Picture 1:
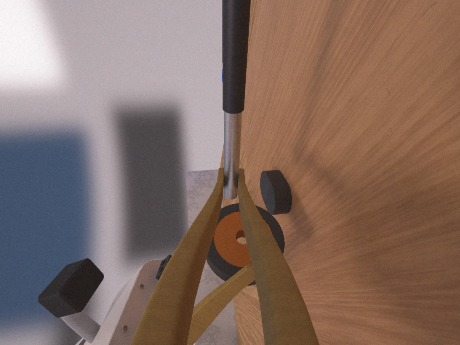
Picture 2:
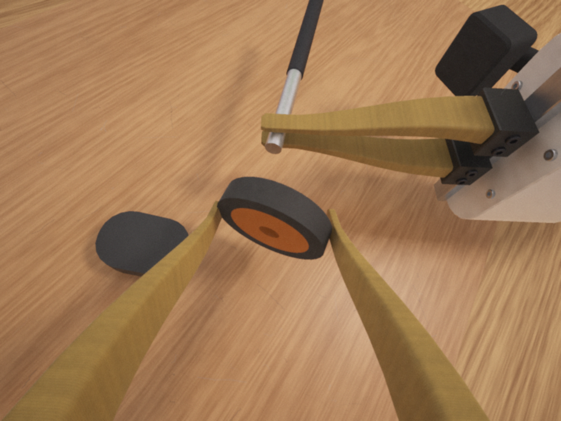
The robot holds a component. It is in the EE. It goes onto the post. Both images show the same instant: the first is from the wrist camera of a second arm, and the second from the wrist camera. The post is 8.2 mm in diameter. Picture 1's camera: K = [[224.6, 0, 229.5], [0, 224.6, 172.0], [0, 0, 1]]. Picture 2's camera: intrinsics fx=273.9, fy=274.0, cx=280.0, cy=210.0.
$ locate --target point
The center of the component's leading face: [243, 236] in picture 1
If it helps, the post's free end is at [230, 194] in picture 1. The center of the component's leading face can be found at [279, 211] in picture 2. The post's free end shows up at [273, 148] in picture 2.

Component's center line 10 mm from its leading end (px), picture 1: [242, 243]
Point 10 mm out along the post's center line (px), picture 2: [268, 165]
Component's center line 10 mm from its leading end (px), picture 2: [270, 229]
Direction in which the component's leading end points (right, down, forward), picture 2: [0.39, -0.82, 0.41]
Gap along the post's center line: 27.2 mm
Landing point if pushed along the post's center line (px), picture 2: [290, 163]
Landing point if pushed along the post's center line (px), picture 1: [246, 207]
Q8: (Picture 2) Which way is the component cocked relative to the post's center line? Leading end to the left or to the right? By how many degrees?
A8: Right, 11 degrees
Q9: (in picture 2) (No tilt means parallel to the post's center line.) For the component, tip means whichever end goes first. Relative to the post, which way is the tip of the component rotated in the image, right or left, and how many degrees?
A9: Right, 11 degrees
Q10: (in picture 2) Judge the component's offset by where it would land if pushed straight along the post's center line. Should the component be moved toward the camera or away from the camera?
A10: toward the camera
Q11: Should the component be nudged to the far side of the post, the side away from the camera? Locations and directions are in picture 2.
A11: No
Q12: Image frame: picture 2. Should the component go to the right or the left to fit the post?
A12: It should go to the left.
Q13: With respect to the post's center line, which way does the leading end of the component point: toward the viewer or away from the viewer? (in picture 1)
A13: Toward
